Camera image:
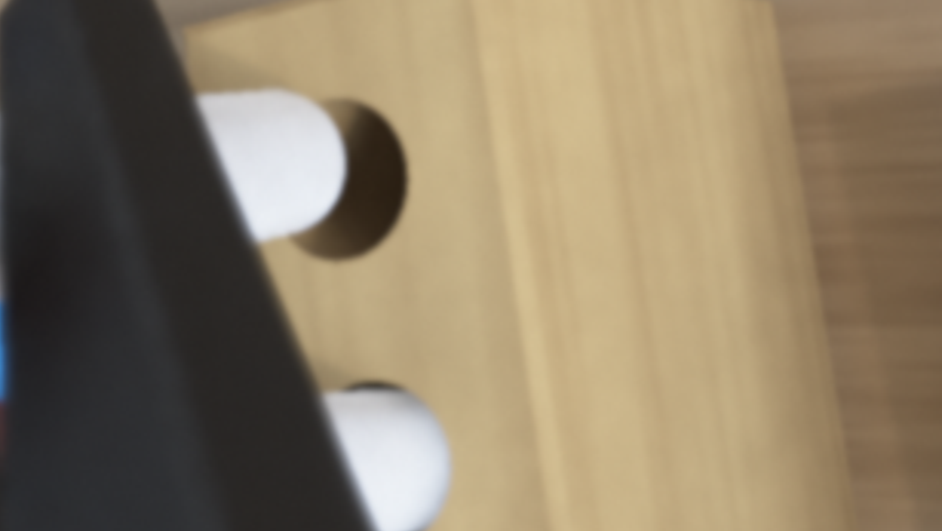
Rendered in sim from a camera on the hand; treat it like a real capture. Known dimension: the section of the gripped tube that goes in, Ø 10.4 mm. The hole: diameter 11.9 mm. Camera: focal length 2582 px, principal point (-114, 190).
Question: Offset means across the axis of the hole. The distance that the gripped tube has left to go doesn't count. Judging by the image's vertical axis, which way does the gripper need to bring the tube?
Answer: Down
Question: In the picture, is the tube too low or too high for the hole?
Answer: It's too high in the picture.
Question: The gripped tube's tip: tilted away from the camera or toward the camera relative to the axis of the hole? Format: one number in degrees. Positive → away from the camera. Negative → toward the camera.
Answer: 14.9
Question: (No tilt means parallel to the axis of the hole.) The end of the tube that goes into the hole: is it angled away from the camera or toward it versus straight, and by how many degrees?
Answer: Away from the camera, 14.9°
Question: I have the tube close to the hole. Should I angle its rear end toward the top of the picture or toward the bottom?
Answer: Top
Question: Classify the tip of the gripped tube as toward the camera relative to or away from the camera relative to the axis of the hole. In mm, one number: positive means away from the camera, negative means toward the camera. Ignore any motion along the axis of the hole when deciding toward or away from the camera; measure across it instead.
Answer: 3
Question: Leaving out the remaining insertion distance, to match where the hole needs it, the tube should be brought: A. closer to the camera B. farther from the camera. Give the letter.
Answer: A
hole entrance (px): (337, 179)
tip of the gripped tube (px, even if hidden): (278, 162)
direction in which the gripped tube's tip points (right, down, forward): [0.46, -0.06, 0.88]
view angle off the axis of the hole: 32.6°
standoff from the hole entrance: 3 mm
